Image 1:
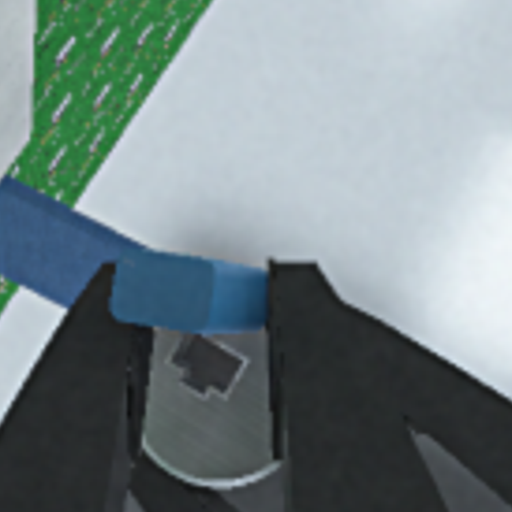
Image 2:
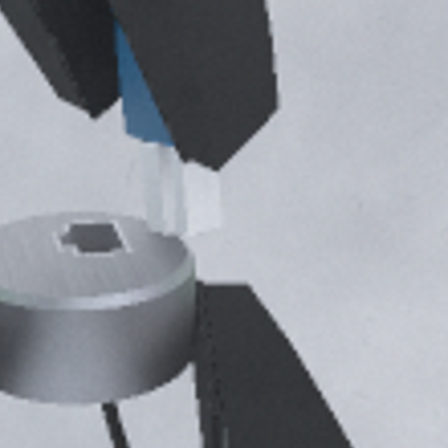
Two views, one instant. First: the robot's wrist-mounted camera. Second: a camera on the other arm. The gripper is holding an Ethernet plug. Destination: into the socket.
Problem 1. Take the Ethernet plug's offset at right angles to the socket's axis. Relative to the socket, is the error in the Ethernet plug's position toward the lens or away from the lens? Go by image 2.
Away from the lens
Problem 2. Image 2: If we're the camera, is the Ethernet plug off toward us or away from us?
away from us
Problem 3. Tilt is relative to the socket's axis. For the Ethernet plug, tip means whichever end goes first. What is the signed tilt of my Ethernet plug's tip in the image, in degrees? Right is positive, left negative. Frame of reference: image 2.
5.0°
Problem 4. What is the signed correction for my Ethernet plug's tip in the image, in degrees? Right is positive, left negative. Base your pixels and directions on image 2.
-5.0°
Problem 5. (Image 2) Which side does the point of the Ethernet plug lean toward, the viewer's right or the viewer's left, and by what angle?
The viewer's right, 5.0°
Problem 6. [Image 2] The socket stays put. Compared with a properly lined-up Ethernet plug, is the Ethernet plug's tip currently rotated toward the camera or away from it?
The tip is rotated 5.4° toward the camera.
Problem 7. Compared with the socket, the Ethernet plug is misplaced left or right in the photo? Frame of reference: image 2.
Right
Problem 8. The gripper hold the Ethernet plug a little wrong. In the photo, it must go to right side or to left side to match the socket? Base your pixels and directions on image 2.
Left side
